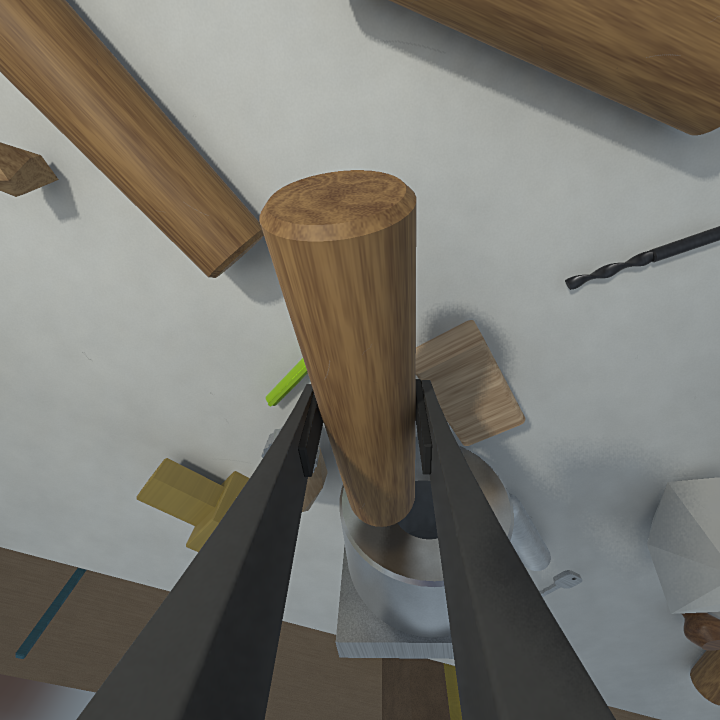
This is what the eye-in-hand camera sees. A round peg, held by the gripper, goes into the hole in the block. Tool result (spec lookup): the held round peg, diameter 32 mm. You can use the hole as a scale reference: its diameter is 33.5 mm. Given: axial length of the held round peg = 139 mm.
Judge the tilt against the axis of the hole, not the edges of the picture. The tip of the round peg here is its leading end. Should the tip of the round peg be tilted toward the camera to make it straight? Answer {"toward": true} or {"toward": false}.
{"toward": true}
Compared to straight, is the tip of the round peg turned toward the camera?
No
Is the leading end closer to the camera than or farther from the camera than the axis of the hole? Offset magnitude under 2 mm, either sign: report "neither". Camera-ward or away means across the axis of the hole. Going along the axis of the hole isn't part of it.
Closer
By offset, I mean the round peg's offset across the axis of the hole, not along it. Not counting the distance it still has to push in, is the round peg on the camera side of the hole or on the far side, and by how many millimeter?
On the camera side, 2.5 mm.
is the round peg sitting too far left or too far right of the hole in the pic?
too far left
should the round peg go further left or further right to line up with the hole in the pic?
further right
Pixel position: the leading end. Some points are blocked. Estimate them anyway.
[381, 493]
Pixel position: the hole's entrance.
[425, 507]
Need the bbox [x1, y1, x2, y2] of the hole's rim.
[392, 480, 460, 539]
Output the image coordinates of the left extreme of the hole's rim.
[392, 506]
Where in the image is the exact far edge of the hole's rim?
[423, 480]
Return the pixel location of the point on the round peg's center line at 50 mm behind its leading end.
[373, 436]
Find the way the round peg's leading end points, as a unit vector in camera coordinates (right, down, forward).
[0.09, 0.70, 0.70]
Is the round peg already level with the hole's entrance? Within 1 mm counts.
No
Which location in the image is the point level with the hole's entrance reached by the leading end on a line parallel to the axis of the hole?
[382, 510]
